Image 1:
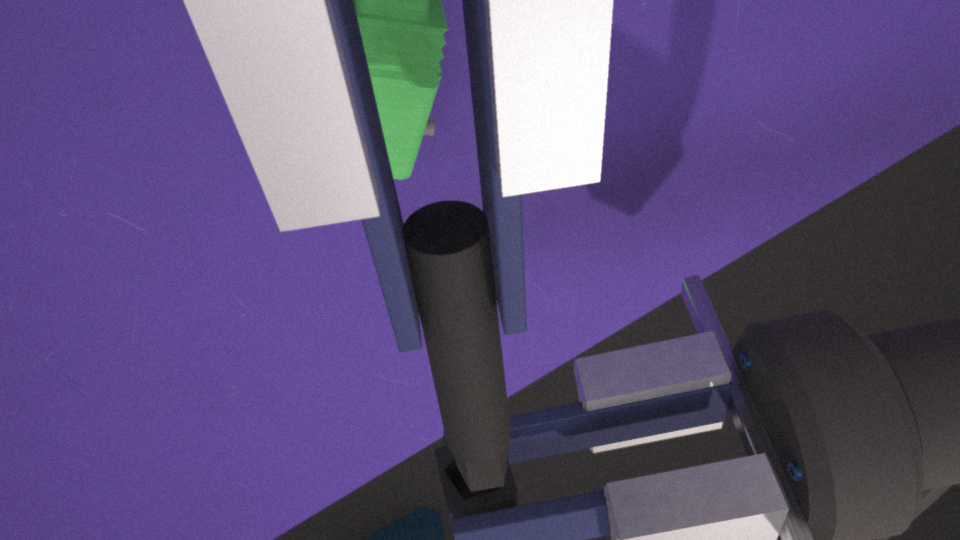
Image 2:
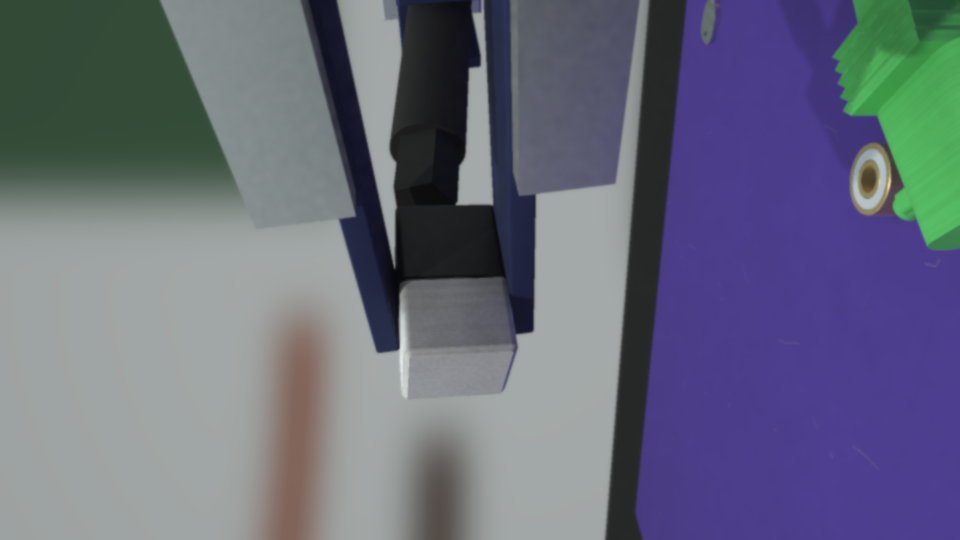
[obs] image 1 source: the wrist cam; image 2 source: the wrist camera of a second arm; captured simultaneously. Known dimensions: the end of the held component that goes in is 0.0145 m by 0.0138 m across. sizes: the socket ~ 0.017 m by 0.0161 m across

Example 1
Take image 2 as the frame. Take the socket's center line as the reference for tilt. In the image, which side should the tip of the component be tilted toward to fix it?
Right

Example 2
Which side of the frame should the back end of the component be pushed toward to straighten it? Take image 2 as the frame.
Left

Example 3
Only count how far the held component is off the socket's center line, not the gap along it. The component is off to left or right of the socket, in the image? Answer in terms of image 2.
Left

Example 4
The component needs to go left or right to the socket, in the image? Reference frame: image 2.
Right

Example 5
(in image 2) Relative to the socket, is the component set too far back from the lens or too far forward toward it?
Too far forward toward the lens, 2.5 mm.

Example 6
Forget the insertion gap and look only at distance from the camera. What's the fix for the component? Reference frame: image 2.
Move it away from the camera.
